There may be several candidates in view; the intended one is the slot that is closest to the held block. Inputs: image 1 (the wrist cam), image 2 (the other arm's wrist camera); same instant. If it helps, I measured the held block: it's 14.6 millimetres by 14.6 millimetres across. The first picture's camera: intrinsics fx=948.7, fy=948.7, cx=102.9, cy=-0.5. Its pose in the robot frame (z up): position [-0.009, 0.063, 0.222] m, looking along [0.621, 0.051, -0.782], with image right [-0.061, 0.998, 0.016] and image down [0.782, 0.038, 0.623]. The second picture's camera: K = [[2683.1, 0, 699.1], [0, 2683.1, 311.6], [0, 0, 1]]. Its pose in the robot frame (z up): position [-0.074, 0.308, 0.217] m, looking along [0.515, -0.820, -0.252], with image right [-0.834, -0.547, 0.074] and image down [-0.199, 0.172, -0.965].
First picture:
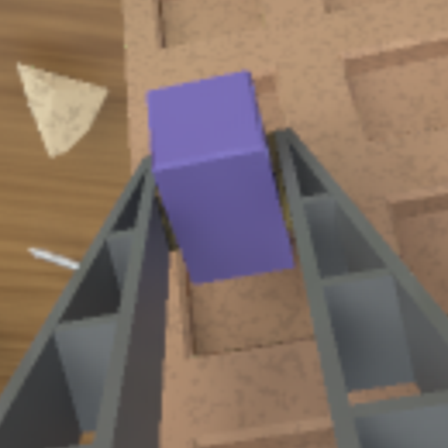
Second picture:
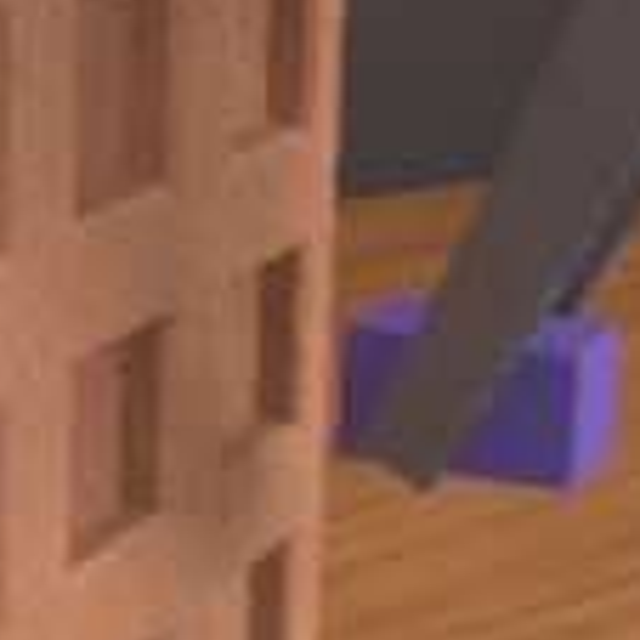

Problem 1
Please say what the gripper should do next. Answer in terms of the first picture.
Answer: It's lined up and straight, so guide it straight in.
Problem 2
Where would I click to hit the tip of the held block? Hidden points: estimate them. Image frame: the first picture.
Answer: (237, 236)
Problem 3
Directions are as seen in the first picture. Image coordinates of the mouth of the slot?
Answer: (250, 280)
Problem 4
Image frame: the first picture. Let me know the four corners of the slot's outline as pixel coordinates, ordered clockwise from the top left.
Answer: (180, 237), (305, 214), (331, 329), (191, 352)
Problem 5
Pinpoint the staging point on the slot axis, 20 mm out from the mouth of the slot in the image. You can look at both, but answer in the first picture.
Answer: (226, 200)
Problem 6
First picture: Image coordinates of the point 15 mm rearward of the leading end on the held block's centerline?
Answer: (218, 171)
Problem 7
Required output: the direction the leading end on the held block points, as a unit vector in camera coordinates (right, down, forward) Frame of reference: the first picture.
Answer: [0.26, 0.75, 0.60]
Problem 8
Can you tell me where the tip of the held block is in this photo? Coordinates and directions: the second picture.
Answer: (363, 373)
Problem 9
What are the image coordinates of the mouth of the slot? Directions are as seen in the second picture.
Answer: (266, 359)
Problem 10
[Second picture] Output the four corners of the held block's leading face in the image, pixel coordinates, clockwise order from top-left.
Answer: (342, 328), (388, 299), (382, 416), (337, 449)
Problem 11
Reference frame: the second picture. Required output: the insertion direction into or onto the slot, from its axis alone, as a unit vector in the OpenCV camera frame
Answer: [-0.97, -0.13, 0.22]
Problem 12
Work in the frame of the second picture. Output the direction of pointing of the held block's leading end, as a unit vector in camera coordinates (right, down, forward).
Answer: [-0.97, -0.13, 0.22]
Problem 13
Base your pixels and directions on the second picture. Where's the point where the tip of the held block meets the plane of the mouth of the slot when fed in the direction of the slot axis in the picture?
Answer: (266, 359)
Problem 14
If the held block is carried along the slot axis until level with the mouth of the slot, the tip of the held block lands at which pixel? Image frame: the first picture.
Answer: (250, 280)
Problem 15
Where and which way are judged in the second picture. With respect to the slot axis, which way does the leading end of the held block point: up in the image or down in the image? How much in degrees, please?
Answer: 0 deg
